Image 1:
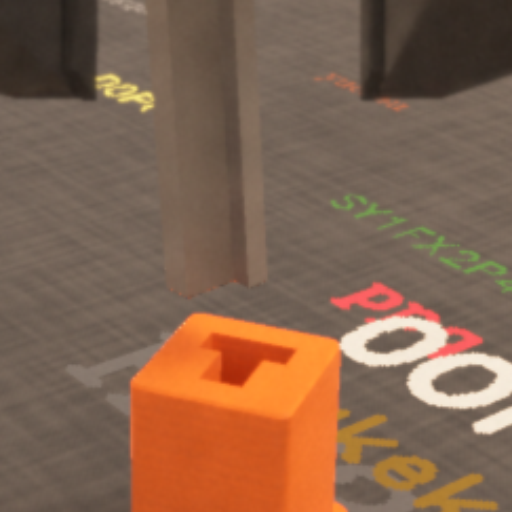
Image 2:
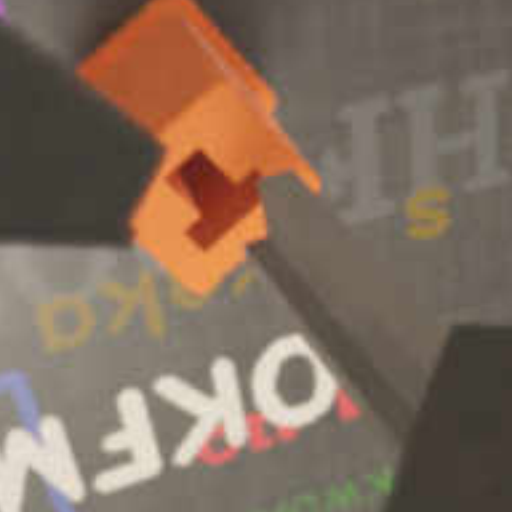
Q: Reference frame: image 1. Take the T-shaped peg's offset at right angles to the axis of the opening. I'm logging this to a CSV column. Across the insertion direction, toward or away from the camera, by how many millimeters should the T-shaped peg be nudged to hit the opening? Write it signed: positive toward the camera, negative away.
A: 4.7
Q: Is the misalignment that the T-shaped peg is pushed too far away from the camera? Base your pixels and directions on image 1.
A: Yes
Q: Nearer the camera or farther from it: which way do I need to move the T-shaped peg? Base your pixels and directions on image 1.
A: Nearer the camera.
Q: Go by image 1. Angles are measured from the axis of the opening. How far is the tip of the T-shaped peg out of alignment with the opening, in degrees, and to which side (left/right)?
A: 4 degrees, right
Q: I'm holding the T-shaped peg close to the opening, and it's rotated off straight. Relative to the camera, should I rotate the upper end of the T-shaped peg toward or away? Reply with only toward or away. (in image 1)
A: toward
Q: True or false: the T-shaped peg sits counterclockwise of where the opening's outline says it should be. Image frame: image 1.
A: False.
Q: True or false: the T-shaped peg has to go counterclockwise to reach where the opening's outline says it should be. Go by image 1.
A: True.
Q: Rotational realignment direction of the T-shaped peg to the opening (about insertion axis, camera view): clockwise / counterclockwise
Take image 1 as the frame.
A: counterclockwise
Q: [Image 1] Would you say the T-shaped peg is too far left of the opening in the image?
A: Yes
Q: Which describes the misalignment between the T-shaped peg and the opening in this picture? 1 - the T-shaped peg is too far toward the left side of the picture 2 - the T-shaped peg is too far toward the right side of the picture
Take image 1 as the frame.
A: 1
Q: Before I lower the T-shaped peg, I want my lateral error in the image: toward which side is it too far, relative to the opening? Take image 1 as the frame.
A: The left.
